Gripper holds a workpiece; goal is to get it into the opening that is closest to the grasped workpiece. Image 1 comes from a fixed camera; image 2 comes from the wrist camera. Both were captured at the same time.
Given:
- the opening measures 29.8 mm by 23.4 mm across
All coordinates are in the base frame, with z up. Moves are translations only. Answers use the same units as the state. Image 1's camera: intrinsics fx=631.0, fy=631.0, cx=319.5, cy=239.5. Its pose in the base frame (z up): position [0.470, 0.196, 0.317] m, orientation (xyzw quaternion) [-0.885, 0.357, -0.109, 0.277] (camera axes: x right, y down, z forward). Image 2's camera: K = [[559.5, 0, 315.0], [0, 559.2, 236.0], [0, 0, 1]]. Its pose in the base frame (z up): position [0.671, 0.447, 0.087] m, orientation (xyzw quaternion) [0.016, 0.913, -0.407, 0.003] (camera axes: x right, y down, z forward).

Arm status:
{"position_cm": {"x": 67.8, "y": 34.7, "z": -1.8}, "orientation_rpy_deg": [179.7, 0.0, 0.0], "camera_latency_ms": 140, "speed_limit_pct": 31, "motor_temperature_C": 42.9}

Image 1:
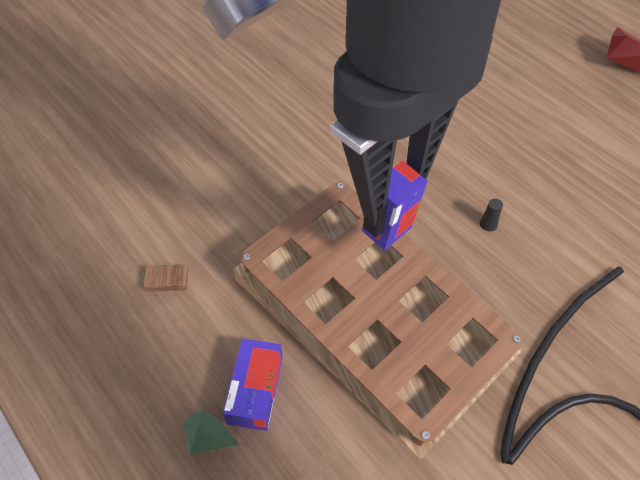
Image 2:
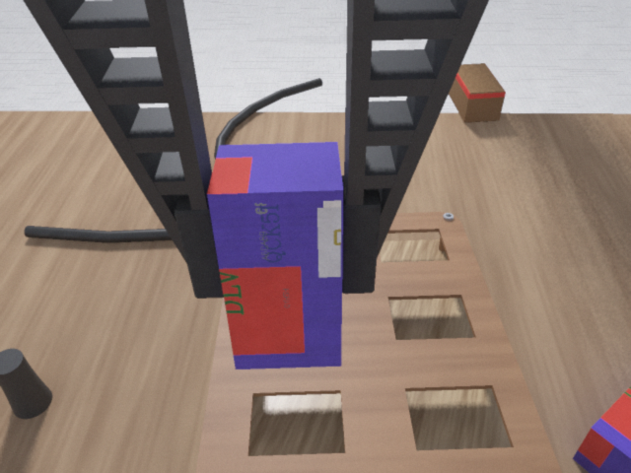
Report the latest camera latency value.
140 ms
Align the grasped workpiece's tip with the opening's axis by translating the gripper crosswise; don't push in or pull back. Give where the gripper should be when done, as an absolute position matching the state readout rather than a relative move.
{"x": 67.7, "y": 34.7, "z": -1.8}
